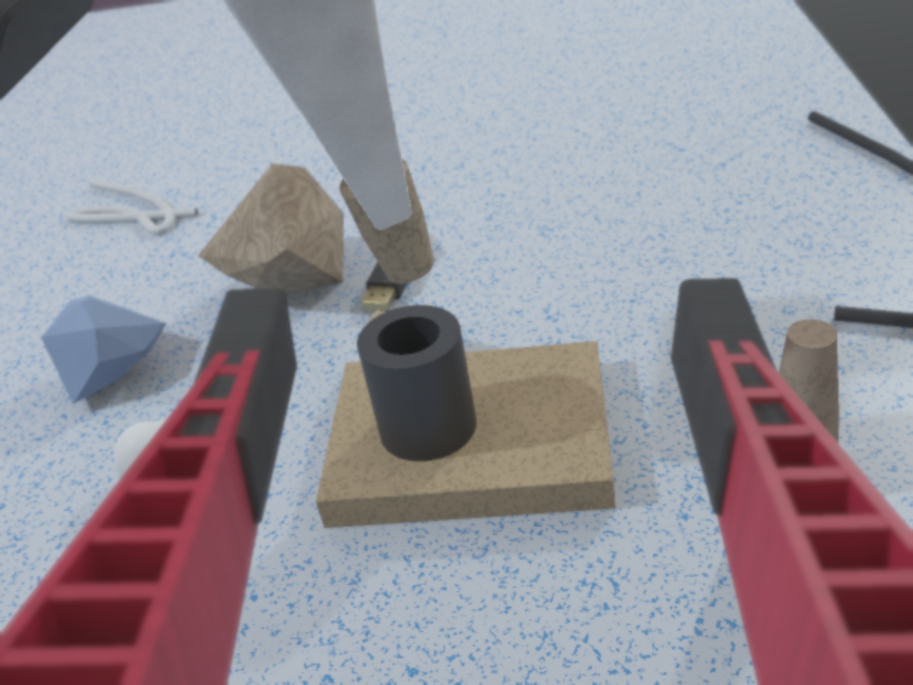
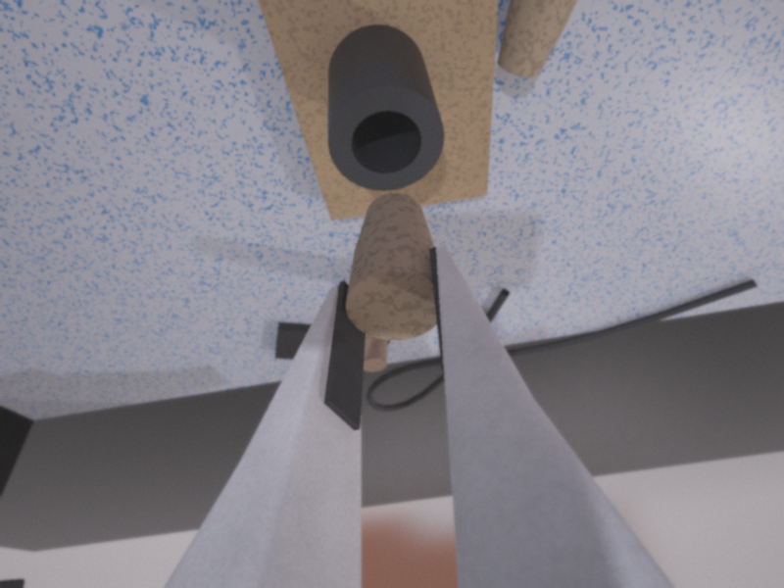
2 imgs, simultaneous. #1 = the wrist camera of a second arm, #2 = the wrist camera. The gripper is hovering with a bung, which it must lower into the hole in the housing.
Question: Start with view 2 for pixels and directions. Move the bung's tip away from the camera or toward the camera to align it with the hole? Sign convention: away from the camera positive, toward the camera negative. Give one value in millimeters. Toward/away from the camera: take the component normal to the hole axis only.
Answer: -5.4
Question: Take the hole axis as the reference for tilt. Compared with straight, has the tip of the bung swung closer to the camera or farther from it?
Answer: farther
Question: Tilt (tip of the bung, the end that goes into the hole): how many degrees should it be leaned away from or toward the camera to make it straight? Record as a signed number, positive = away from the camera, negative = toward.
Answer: -8.4°
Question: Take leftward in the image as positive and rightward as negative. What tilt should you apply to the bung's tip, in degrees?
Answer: 4.1°
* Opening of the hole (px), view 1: [408, 335]
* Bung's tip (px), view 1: [410, 267]
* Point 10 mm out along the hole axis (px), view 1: [403, 310]
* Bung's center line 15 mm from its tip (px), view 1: [394, 229]
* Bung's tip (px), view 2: [394, 218]
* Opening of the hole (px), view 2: [386, 144]
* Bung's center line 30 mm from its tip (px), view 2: [395, 295]
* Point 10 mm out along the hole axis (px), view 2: [389, 164]
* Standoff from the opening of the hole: 26.8 mm
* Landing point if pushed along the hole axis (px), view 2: [386, 159]
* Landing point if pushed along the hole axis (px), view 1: [424, 335]
